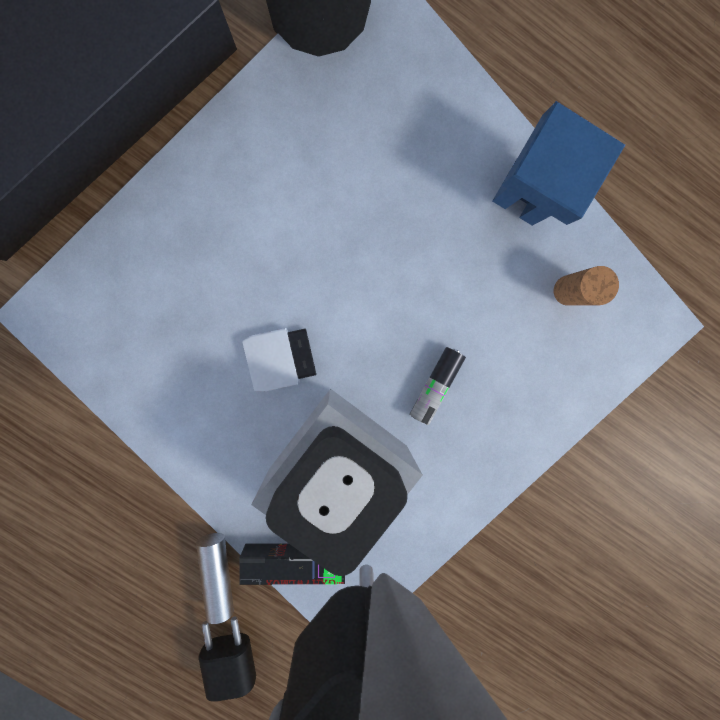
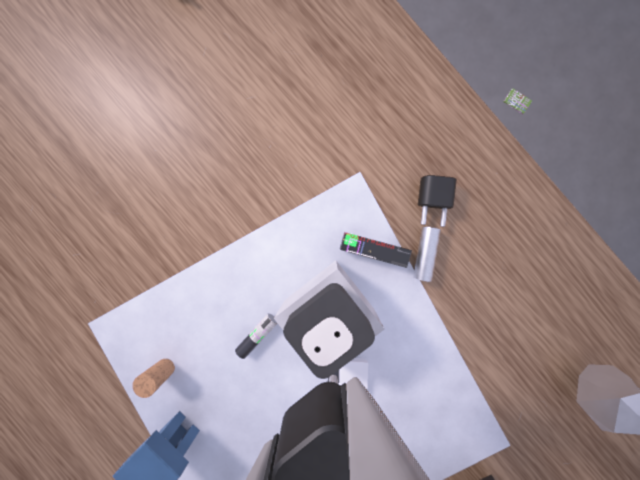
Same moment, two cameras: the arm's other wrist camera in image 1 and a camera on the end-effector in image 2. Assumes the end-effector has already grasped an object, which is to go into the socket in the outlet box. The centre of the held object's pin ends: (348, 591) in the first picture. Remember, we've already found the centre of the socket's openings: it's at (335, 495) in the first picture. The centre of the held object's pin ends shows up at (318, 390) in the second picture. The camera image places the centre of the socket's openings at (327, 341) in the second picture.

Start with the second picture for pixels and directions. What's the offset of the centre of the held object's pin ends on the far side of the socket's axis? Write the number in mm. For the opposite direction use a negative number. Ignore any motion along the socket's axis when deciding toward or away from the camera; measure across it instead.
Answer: -5
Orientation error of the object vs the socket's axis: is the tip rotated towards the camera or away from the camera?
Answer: Away
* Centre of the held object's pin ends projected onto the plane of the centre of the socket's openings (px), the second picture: (322, 335)
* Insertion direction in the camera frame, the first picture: [-0.03, -0.08, 1.00]
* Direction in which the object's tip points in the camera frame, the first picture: [0.01, -0.13, 0.99]
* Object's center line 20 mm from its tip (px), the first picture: (346, 640)
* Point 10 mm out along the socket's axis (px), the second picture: (327, 348)
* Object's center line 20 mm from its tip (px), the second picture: (318, 417)
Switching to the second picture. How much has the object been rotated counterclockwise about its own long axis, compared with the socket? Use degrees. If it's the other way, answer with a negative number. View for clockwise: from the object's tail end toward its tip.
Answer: 0
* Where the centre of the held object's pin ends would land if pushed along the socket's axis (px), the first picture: (345, 502)
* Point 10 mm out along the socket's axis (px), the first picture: (335, 504)
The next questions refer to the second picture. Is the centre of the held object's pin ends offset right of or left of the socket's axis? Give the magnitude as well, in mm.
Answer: 4 mm left
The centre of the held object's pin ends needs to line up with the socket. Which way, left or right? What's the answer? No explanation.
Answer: Right
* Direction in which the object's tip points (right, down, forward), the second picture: [-0.02, 0.01, 1.00]
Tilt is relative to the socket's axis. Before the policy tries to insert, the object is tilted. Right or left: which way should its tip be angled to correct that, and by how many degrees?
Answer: Right, 3 degrees
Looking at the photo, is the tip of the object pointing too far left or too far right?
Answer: It's pointing too far left.
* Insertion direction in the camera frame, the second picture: [0.03, -0.02, 1.00]
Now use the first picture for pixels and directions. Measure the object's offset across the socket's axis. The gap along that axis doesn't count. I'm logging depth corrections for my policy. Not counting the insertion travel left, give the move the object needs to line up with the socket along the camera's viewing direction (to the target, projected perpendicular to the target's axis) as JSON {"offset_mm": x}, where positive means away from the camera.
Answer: {"offset_mm": -4}
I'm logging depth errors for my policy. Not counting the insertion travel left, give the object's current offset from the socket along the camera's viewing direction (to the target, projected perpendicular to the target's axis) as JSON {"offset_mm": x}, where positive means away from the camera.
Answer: {"offset_mm": 4}
